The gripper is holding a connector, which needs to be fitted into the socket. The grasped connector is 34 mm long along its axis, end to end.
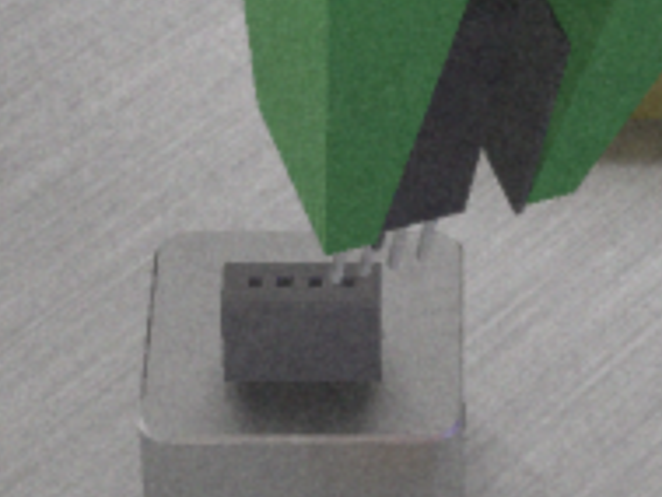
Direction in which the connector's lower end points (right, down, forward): [-0.17, 0.68, 0.71]
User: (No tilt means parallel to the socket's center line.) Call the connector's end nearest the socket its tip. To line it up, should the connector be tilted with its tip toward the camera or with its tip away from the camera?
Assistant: Tilt it 12° with its tip toward the camera.
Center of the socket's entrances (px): (300, 281)
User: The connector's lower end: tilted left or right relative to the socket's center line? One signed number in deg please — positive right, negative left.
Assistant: -9
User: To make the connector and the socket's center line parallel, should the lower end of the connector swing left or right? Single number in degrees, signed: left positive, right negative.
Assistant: -9
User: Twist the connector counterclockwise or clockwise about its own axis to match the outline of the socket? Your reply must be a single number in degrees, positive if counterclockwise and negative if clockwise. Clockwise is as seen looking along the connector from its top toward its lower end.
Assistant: -24
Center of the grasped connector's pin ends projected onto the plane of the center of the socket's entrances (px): (379, 304)
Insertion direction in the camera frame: [0.00, 0.82, 0.57]
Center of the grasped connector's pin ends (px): (378, 268)
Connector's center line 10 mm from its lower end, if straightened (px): (375, 175)
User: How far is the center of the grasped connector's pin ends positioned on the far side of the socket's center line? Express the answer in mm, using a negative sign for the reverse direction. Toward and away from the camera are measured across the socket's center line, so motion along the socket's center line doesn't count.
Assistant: -3.1
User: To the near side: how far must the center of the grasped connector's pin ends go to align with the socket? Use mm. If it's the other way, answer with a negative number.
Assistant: -3.1
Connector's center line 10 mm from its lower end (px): (396, 195)
